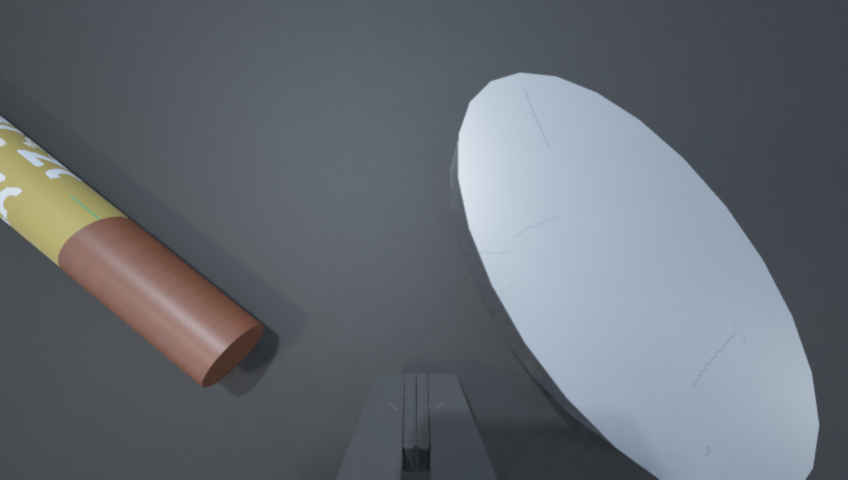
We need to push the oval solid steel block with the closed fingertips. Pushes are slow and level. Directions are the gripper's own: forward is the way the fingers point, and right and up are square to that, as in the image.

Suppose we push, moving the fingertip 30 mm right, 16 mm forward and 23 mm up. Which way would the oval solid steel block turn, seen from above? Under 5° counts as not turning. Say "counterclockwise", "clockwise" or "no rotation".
clockwise
